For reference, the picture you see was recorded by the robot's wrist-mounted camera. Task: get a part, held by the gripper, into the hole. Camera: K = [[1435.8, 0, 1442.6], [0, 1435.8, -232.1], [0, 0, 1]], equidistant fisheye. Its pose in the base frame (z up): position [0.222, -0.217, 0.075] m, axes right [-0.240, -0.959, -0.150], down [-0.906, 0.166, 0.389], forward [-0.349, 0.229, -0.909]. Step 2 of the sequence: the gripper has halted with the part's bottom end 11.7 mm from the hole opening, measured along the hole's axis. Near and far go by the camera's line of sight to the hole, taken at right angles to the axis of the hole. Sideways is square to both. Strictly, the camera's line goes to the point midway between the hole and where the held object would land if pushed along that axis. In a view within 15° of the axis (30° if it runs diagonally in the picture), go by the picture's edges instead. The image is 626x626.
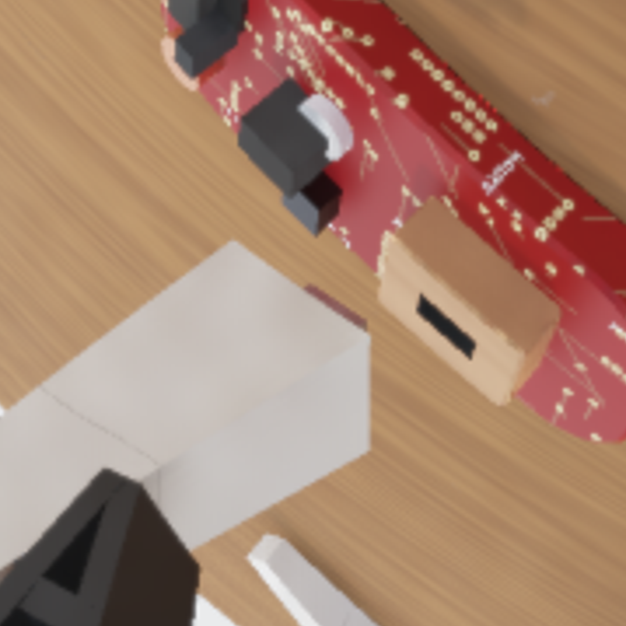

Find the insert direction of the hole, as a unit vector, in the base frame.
[0.00, 0.00, -1.00]
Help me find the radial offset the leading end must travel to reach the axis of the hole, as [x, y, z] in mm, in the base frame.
[-10.7, 5.5, 0.0]
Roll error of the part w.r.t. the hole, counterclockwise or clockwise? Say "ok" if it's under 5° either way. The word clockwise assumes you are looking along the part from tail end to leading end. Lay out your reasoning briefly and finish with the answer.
Across its leading end, its midline runs from (311, 301) to (367, 339)
Matched to the hole, that would run from (313, 291) to (365, 348)
So it's rolled about 20° counterclockwise
=> counterclockwise
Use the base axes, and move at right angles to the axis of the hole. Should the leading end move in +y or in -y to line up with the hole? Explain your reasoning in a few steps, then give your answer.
Move down in the image ≈ 7.4 mm, along [-0.91, -0.42, 0.00]
Move away from the camera ≈ 9.5 mm, along [-0.42, 0.91, 0.00]
y: 7.4 × -0.42 + 9.5 × 0.91 = 5.5 mm
=> +y
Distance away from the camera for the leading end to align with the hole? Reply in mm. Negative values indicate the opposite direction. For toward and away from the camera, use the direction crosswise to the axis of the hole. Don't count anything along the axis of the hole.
9.5
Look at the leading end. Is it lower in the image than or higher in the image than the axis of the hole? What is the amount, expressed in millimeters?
7.4 mm higher
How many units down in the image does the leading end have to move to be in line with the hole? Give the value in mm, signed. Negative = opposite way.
7.4
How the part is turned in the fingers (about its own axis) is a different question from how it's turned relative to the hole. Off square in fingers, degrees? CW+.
+20°
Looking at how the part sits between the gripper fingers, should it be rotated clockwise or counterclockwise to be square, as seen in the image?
Counterclockwise
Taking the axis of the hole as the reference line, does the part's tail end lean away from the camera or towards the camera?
towards
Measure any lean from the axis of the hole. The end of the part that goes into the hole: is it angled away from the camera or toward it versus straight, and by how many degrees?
Away from the camera, 17°
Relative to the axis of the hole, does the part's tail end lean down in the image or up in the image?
up
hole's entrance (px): (445, 326)
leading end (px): (339, 320)
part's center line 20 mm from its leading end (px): (186, 418)
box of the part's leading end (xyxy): [311, 282, 368, 357]
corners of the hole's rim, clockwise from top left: (420, 292), (477, 342), (470, 360), (415, 311)
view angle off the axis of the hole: 66°
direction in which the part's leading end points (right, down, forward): [0.01, -0.09, 1.00]
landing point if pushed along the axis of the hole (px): (417, 239)
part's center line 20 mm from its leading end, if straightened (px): (198, 472)
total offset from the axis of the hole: 12.1 mm
